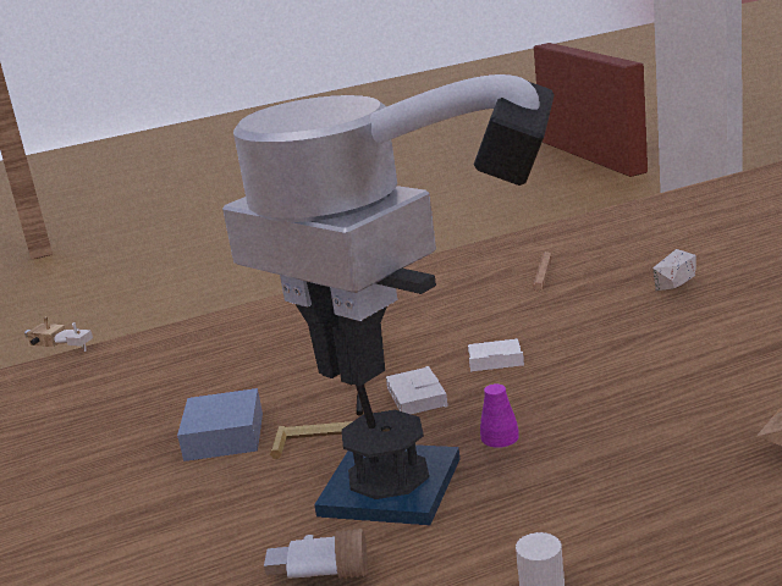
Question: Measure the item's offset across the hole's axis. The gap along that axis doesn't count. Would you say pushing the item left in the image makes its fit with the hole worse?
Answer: Yes
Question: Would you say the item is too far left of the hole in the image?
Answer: Yes
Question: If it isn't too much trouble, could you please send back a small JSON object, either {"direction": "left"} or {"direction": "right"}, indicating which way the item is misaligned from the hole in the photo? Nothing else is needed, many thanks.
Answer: {"direction": "left"}
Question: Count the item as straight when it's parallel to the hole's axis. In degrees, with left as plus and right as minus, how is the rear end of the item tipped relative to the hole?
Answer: +7°
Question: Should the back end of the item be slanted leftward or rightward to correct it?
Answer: It should be slanted rightward.
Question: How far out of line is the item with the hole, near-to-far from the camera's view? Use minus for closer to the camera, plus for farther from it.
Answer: -7 mm
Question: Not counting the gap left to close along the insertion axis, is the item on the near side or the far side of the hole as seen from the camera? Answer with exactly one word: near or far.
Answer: near
